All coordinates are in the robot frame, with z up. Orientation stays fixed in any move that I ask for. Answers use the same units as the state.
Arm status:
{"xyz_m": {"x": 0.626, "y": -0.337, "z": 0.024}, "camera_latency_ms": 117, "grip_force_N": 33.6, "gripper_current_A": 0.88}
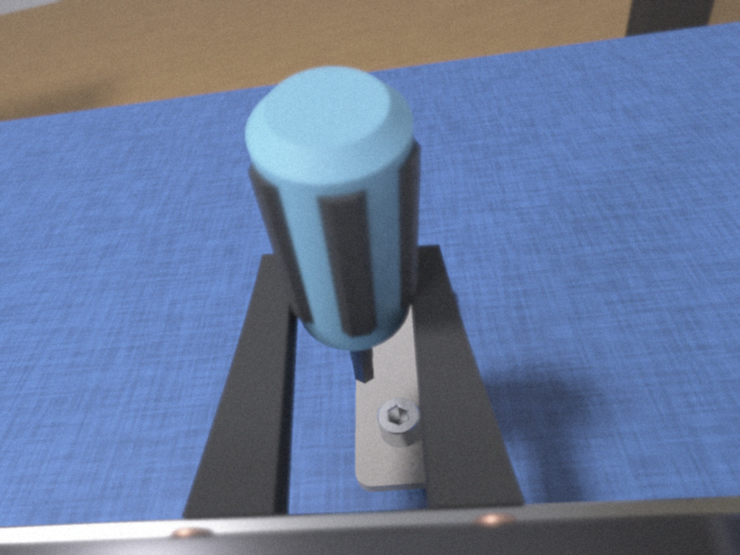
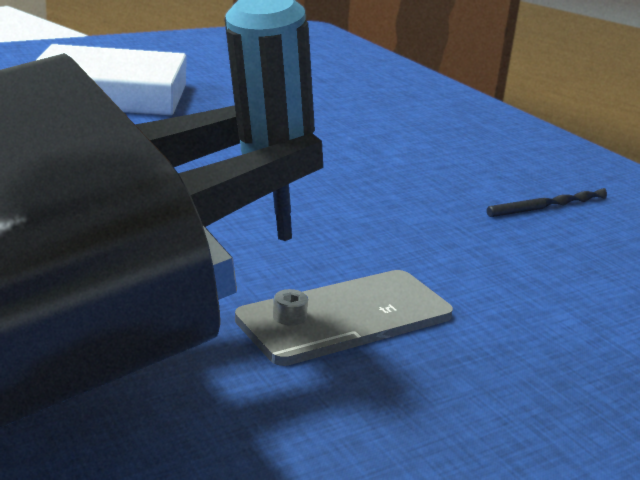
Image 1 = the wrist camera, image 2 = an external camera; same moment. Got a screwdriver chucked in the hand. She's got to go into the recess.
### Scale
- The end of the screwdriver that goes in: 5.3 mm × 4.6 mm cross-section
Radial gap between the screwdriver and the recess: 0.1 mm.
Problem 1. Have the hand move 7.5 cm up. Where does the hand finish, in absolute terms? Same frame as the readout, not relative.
{"x": 0.626, "y": -0.337, "z": 0.099}
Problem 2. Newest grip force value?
33.6 N
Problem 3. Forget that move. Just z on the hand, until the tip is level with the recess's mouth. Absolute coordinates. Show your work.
Now at {"x": 0.626, "y": -0.337, "z": 0.024}
Move by {"x": 0.000, "y": 0.000, "z": -0.019}
x: 0.626 + 0.000 = 0.626
y: -0.337 + 0.000 = -0.337
z: 0.024 - 0.019 = 0.005
Answer: {"x": 0.626, "y": -0.337, "z": 0.005}
